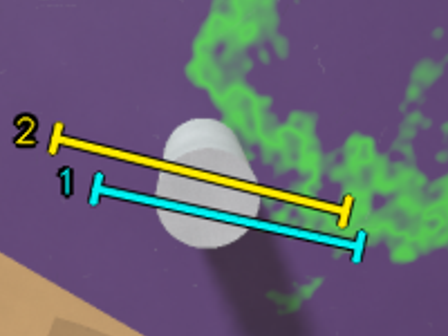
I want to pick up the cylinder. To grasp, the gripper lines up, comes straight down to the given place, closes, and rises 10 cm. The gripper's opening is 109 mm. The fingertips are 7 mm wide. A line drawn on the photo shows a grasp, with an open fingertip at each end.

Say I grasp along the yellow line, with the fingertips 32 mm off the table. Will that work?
Yes.
